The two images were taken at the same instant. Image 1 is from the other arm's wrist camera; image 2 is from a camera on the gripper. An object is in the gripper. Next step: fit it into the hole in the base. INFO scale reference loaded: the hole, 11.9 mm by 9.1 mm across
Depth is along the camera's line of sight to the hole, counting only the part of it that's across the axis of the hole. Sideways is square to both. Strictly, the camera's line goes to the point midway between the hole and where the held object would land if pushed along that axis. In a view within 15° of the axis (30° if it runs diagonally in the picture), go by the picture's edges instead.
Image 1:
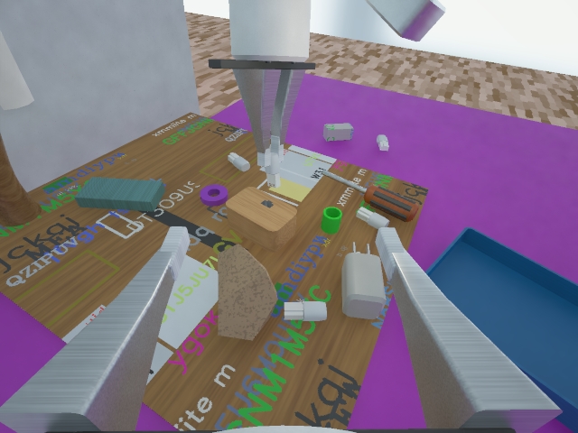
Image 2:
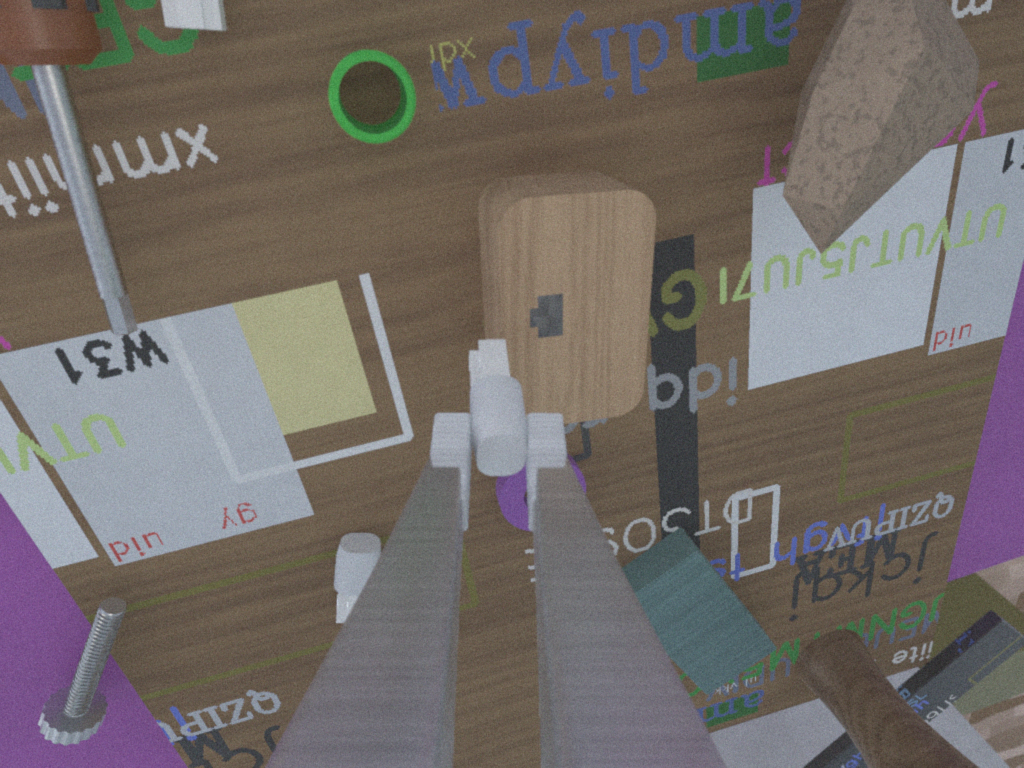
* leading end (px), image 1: (274, 186)

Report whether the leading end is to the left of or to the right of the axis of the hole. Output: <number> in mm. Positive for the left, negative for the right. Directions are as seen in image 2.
+18.6

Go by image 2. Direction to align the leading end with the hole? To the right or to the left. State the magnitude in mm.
right, 18.6 mm

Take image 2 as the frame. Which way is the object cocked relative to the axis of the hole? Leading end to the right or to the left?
right

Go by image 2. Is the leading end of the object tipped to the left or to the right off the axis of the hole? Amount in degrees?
right, 13 deg
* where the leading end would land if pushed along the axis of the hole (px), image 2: (484, 342)
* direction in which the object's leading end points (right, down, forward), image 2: [-0.09, -0.67, 0.73]
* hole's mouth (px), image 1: (267, 204)
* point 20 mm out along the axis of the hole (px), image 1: (267, 188)
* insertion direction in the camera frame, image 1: [-0.05, 0.74, 0.67]
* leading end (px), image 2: (491, 357)
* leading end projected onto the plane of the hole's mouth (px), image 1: (274, 193)

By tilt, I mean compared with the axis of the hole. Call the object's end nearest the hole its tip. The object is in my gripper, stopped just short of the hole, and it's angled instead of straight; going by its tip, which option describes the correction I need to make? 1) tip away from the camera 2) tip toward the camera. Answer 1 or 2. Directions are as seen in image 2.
1
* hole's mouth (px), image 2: (550, 316)
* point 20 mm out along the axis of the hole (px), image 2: (572, 345)
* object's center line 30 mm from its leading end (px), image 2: (500, 444)
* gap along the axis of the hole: 9.3 mm
